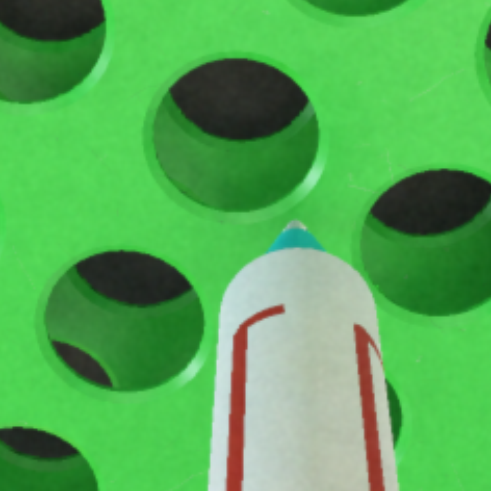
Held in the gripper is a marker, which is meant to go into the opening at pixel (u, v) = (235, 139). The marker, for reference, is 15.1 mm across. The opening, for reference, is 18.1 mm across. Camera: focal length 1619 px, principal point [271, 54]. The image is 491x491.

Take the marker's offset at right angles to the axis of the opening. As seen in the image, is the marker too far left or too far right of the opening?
Too far right

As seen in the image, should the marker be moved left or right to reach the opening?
Left

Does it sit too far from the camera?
Yes.
